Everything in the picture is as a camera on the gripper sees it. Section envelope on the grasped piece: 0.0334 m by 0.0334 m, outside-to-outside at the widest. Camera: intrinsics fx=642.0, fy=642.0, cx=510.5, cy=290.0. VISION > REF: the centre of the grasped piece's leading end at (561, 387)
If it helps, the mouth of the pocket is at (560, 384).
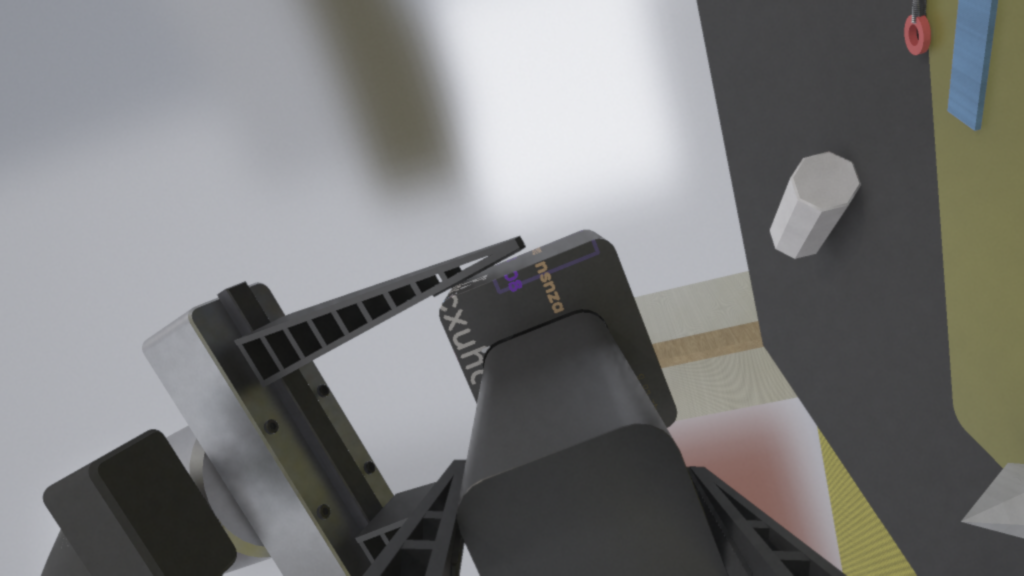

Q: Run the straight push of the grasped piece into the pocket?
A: Yes. It's lined up and straight, so slide it straight in.

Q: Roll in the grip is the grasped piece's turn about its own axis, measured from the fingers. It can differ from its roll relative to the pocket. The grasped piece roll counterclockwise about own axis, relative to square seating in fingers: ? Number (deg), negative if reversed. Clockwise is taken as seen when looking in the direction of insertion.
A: +24
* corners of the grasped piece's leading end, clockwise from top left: (477, 352), (598, 305), (643, 420), (525, 465)
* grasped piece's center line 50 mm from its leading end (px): (578, 473)
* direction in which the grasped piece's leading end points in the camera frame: [0.01, -0.17, 0.99]
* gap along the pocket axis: 2.0 mm
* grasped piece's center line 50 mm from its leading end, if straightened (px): (578, 473)
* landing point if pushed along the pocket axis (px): (560, 384)
